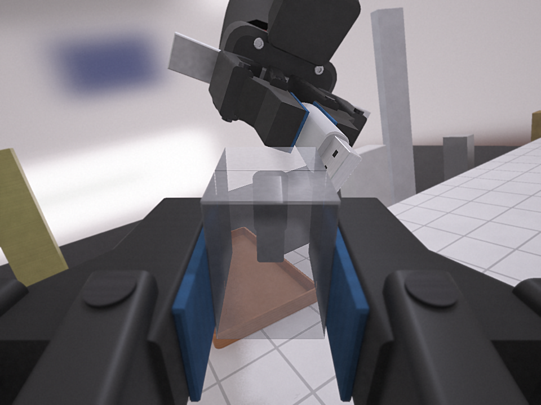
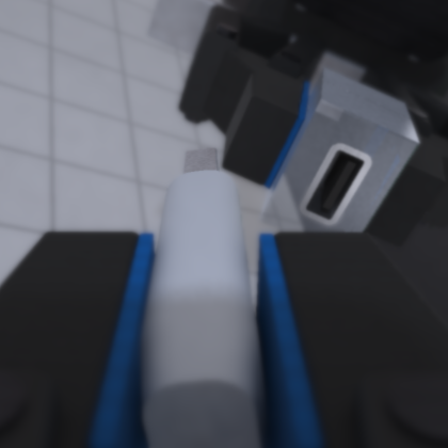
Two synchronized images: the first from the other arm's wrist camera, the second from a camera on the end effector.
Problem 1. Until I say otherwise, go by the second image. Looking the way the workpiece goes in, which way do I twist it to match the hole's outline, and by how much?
Clockwise, 29°

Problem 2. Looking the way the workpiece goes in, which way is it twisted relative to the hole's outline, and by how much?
Counterclockwise, 29°

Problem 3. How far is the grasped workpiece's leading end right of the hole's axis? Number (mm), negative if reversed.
-19.3

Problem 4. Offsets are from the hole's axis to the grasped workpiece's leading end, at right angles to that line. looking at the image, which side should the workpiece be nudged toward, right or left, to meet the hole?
right

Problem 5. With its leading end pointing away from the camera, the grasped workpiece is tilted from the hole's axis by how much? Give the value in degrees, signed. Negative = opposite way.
+4

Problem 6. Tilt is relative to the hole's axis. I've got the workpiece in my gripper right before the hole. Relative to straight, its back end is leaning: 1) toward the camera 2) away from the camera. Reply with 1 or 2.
1

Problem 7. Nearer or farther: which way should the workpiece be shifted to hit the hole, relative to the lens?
Farther

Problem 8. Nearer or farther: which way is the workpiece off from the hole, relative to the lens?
Nearer

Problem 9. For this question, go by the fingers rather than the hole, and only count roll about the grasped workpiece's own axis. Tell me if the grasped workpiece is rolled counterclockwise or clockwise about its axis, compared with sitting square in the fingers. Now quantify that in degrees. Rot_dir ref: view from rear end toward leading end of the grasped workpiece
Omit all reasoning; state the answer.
counterclockwise, 8°
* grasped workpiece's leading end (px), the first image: (343, 173)
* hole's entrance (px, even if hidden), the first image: (270, 203)
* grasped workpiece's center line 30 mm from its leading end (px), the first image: (312, 133)
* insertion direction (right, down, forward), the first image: [0.00, 0.45, -0.89]
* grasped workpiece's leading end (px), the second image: (206, 188)
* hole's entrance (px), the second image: (334, 185)
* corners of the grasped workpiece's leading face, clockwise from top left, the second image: (184, 150), (216, 146), (227, 223), (196, 227)
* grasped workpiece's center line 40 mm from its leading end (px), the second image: (205, 373)
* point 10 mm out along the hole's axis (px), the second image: (334, 211)
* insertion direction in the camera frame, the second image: [0.20, -0.46, 0.86]
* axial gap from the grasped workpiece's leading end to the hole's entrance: 19.0 mm
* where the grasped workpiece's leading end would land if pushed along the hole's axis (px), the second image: (228, 143)
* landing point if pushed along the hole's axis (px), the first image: (362, 206)
